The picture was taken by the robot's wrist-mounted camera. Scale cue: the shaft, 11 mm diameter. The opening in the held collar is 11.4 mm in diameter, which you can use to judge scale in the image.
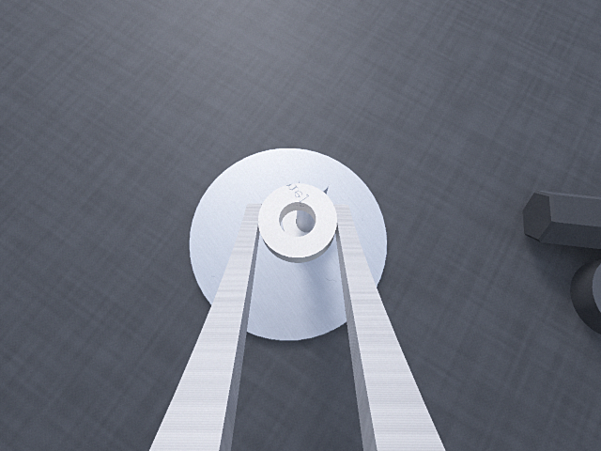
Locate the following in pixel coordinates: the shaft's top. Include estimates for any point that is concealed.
[314, 178]
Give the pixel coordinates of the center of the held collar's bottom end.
[298, 226]
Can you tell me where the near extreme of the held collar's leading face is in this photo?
[293, 262]
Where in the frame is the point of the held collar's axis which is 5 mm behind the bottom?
[297, 221]
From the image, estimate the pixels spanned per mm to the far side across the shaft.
2.6
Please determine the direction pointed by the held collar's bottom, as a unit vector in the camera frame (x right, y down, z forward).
[0.03, 0.35, 0.94]
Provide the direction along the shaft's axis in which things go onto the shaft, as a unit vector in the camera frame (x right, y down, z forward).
[-0.02, 0.30, 0.95]
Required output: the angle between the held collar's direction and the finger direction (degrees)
54
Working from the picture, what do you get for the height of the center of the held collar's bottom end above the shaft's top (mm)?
4.2
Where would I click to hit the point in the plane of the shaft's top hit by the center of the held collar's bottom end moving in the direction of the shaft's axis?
[297, 230]
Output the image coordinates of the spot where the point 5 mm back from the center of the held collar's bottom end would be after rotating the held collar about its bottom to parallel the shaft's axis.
[298, 222]
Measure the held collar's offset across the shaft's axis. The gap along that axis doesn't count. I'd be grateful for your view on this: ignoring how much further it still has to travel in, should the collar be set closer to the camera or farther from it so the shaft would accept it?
farther
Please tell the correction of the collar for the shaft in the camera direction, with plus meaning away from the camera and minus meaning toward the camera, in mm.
+19.2 mm
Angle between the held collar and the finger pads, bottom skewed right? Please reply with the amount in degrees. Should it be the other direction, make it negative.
2
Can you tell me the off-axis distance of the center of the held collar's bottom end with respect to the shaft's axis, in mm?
19.5
